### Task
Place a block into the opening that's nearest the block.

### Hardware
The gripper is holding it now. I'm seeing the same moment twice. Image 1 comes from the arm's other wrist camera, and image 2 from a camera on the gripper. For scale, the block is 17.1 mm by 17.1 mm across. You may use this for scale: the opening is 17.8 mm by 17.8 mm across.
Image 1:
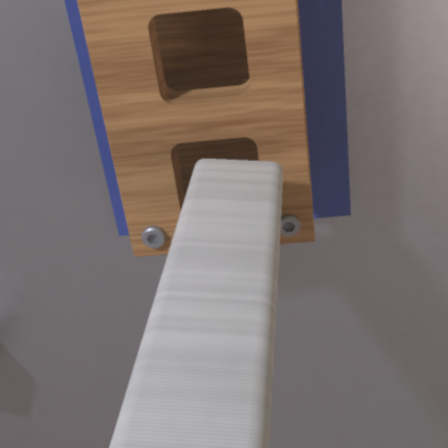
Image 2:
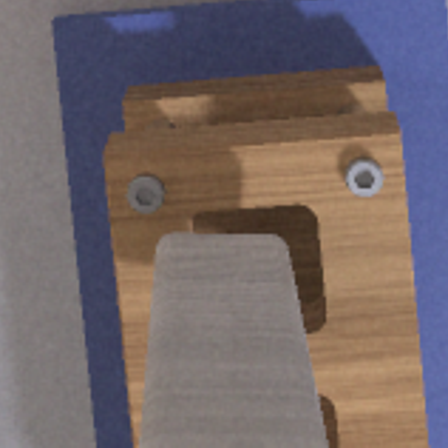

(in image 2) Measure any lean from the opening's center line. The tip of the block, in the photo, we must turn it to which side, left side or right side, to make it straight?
right
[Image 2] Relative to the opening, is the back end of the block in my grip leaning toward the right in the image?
Yes
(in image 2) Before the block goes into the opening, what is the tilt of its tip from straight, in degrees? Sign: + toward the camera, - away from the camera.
-4°
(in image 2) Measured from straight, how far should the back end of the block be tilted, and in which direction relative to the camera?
4°, away from the camera
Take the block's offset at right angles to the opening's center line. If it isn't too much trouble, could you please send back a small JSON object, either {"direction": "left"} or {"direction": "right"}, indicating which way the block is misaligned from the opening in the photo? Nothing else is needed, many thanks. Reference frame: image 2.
{"direction": "left"}
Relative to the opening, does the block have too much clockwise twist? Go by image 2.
Yes.
